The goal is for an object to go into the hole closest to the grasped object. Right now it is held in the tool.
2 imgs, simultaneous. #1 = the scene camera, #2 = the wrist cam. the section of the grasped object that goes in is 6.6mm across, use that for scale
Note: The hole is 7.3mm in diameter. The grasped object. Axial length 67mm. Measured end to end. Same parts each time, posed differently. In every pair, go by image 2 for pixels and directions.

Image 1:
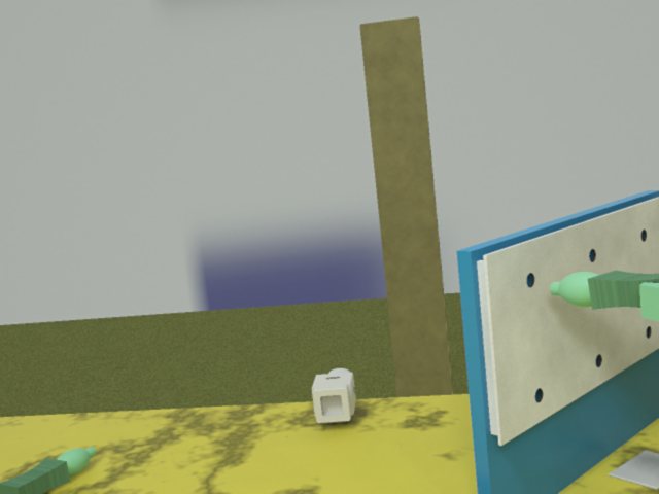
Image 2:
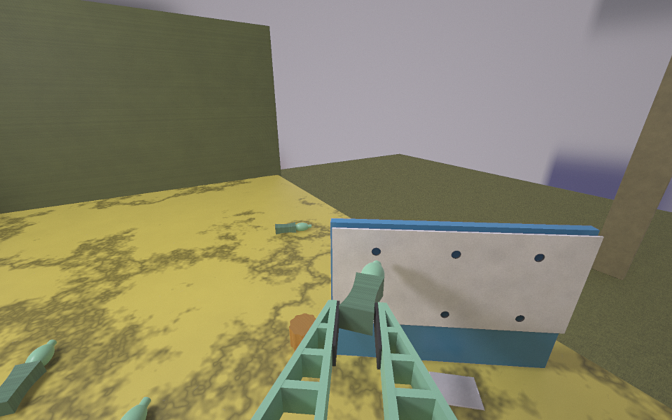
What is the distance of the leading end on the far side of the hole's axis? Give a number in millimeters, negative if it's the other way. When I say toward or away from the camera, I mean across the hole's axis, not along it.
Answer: 3
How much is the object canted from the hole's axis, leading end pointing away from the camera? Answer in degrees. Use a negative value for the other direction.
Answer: 9
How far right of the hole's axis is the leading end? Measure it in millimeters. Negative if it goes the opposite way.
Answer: -1

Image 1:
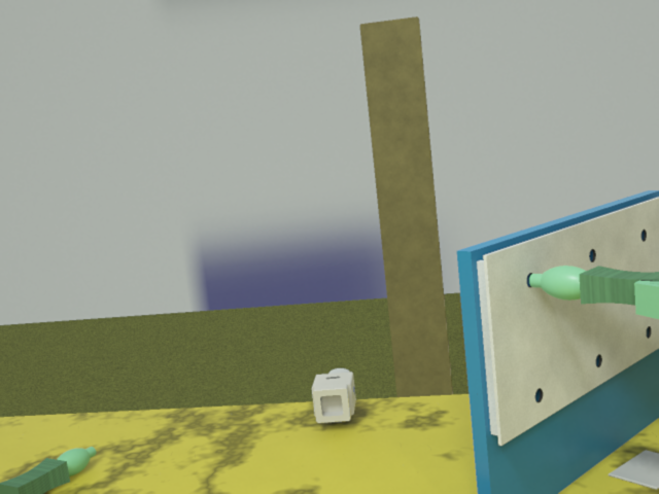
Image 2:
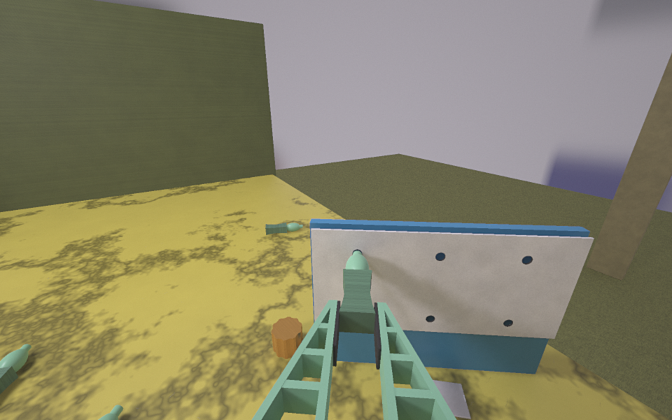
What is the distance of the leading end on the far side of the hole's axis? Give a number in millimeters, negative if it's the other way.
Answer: 0
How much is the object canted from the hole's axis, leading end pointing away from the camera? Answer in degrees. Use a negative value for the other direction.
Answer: 0
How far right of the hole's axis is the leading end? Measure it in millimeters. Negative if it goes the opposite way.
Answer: 0

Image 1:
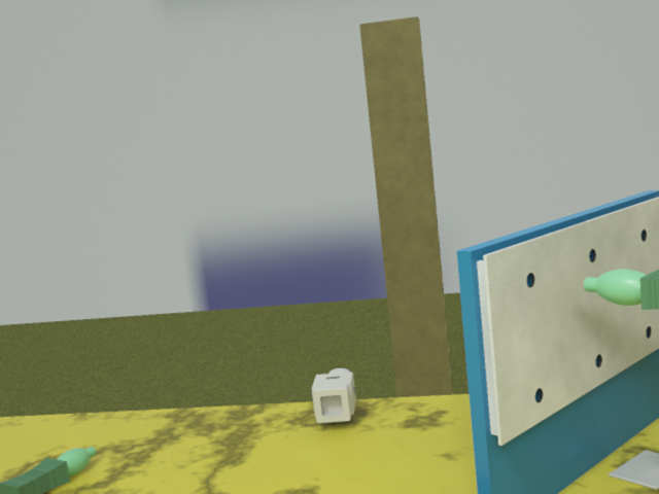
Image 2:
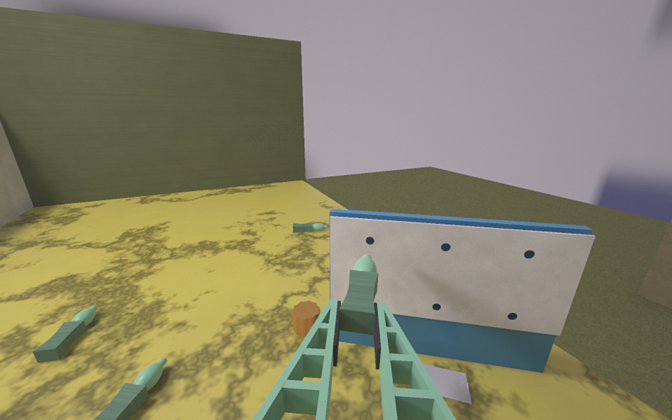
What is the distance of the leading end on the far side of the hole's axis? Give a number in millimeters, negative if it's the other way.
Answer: 0
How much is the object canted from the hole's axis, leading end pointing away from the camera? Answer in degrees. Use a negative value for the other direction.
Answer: 0
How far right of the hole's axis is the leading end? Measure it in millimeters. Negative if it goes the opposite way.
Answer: 0

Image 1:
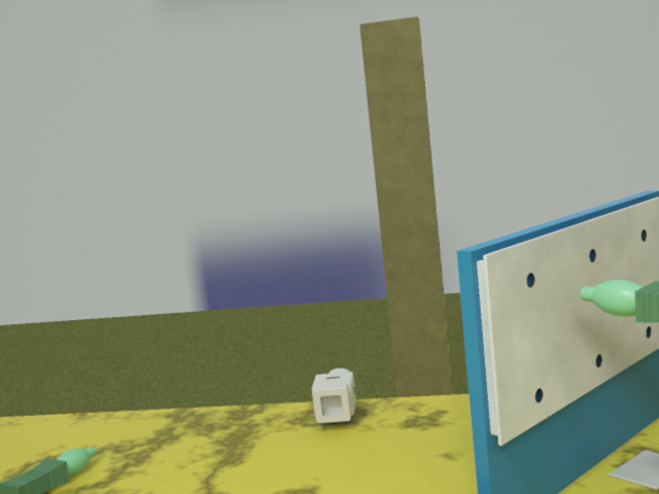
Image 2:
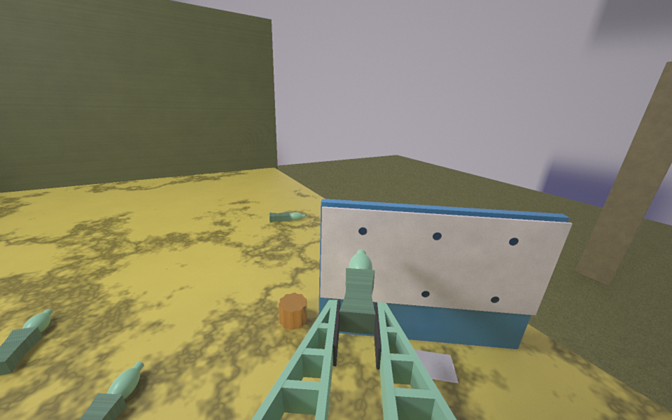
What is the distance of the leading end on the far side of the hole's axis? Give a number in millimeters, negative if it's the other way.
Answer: 4
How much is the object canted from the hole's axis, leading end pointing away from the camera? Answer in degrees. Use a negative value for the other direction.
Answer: -1
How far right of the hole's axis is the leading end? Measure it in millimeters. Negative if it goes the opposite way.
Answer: -1

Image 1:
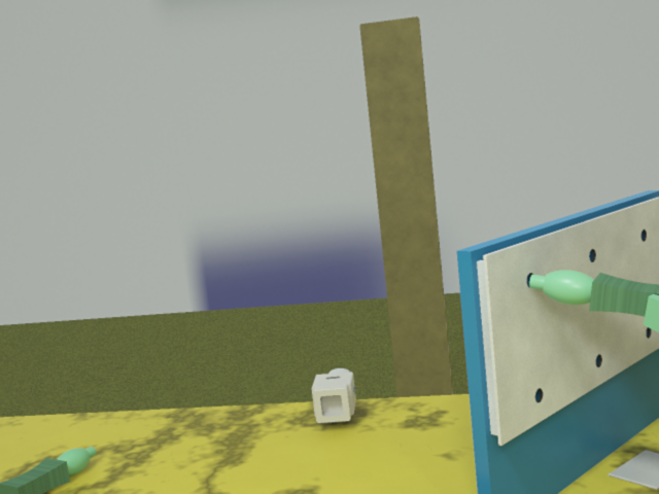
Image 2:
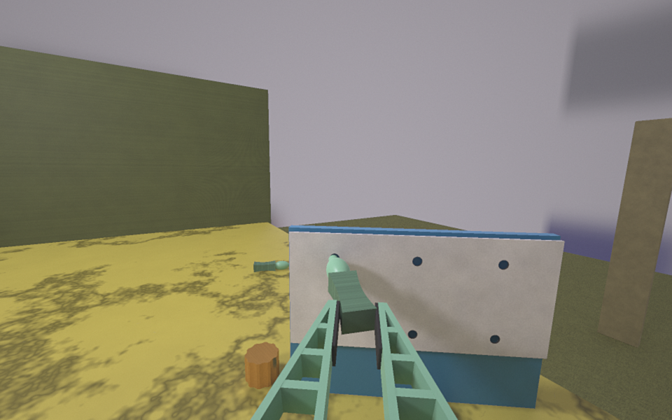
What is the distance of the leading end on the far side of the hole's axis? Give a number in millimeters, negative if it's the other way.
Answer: 0
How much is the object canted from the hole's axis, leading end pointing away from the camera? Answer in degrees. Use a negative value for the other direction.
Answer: -6
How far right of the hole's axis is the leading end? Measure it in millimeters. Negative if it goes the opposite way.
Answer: -1
